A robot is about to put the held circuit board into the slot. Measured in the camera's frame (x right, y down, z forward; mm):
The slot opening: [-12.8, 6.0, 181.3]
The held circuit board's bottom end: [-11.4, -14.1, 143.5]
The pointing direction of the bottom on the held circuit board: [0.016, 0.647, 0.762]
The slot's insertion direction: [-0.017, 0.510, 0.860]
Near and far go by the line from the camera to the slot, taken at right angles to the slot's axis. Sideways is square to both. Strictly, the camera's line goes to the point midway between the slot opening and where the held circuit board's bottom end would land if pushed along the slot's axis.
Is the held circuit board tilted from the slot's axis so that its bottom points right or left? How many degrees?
Right, 1°

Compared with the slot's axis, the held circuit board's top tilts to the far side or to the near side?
Far side

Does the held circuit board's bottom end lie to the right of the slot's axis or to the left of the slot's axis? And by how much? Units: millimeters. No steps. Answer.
Right, 0.5 mm

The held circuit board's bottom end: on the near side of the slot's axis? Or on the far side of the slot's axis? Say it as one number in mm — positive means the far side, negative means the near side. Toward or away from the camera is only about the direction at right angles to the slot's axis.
-2.0
